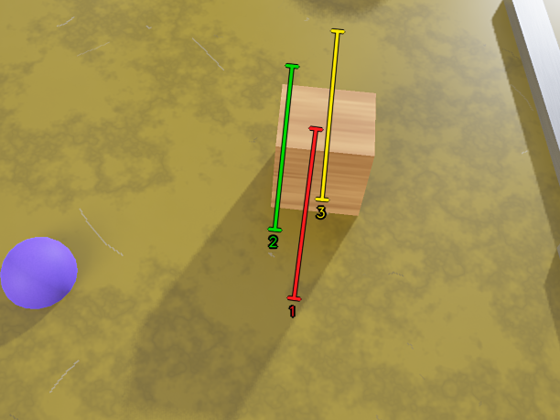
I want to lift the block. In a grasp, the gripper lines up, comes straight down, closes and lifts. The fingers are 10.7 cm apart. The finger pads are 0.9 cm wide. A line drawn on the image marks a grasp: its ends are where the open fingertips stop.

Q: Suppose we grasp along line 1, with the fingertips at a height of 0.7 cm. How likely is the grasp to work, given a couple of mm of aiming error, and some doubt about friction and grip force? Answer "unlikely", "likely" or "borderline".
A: likely
